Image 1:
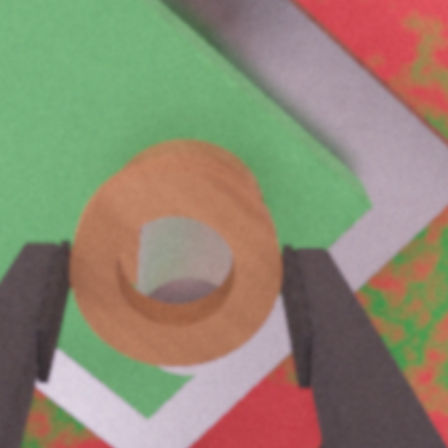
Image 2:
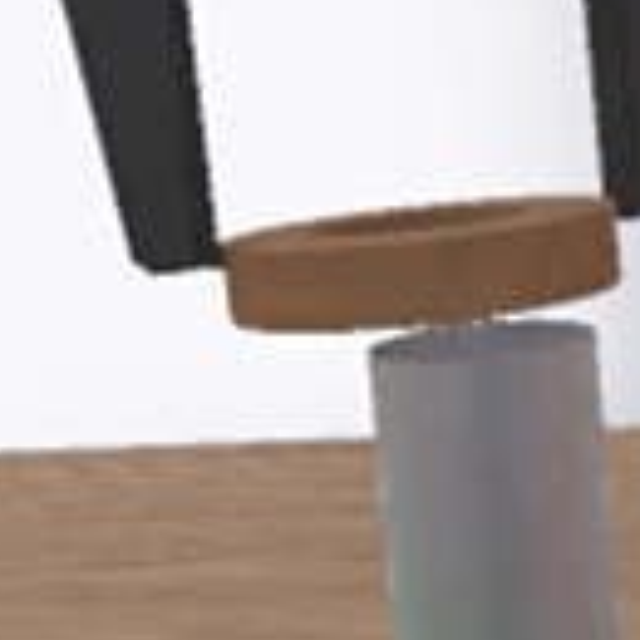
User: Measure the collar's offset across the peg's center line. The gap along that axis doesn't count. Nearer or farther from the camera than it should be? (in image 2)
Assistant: farther

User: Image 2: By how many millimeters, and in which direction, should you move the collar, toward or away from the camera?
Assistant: 17.7 mm toward the camera

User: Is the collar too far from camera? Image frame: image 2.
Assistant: Yes

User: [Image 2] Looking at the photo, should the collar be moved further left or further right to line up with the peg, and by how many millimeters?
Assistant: Further right, 5.1 mm
